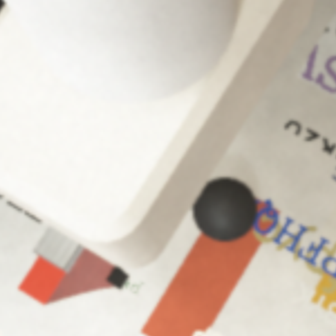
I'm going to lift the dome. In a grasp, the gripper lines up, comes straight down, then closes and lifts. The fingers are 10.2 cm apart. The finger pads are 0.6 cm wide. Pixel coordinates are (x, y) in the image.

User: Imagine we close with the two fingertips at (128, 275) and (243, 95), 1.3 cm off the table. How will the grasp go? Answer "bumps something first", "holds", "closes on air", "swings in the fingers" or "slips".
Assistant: closes on air
